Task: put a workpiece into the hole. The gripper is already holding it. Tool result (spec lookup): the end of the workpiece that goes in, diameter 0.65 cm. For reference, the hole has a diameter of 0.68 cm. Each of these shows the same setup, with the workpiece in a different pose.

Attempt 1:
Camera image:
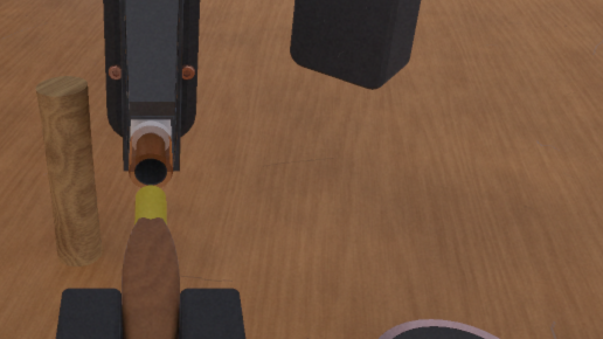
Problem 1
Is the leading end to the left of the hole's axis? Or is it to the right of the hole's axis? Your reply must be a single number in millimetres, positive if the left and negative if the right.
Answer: 0.0
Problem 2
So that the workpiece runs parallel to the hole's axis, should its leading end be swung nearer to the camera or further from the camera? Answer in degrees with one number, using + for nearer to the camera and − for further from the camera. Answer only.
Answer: 0
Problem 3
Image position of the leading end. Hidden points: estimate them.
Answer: (150, 197)
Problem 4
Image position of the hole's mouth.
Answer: (150, 172)

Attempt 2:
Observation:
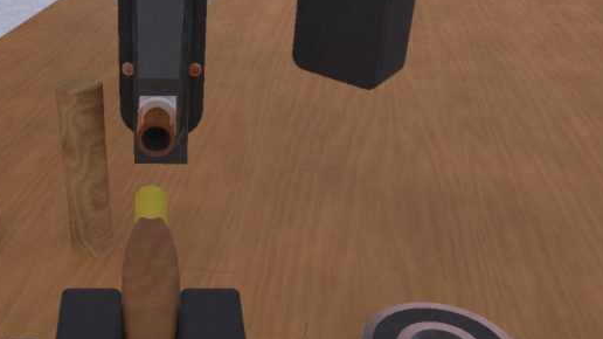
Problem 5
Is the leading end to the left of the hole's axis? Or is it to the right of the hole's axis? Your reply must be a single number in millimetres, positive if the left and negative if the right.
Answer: 0.6
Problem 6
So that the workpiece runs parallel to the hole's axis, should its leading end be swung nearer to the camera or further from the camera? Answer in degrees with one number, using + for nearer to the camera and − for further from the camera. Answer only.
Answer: -3
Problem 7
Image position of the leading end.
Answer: (150, 197)
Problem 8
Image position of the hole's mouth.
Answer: (156, 139)

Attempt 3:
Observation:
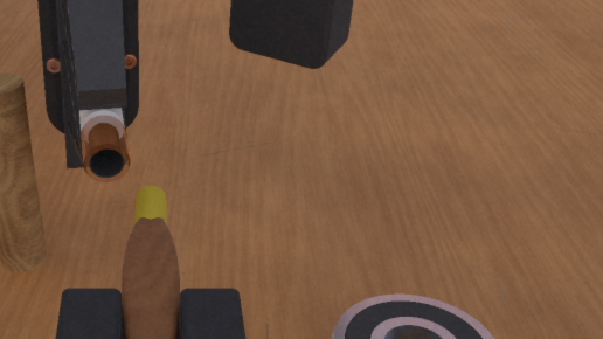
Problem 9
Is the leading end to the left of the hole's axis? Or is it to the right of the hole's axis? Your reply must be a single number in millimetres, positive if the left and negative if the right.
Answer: -7.9
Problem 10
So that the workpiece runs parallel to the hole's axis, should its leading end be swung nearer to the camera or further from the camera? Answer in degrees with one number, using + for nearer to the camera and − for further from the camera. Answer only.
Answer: 1
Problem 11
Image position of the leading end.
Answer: (150, 197)
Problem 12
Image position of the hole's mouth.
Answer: (106, 163)

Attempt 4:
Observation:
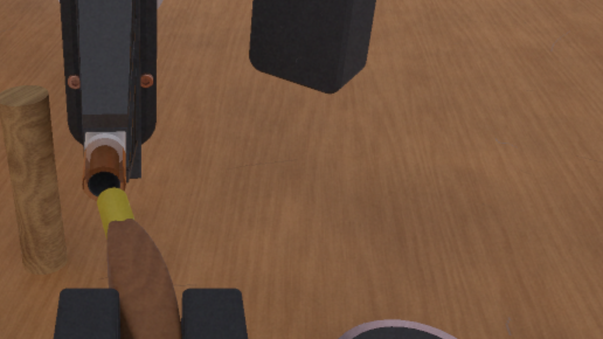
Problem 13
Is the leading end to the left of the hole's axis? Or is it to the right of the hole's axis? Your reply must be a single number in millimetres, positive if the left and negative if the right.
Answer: -1.8
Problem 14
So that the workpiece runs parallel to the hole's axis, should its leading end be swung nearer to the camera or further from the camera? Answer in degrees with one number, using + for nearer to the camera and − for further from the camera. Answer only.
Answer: 1
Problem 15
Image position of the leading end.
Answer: (111, 199)
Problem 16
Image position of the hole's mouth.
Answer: (104, 184)

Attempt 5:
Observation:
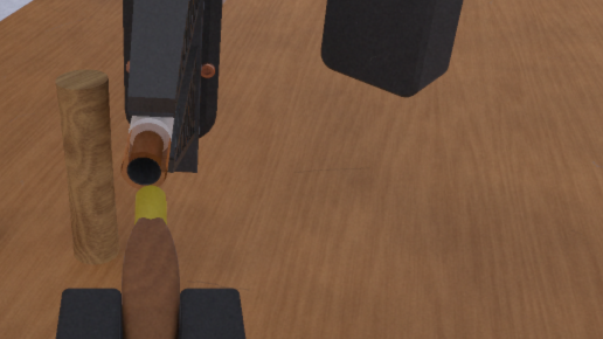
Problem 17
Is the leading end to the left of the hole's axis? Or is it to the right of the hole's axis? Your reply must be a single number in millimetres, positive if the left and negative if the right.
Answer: -2.3
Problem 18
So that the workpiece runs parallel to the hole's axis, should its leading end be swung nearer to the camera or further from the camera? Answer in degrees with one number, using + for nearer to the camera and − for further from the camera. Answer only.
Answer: 1
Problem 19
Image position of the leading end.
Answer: (150, 197)
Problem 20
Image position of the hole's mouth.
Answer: (143, 171)
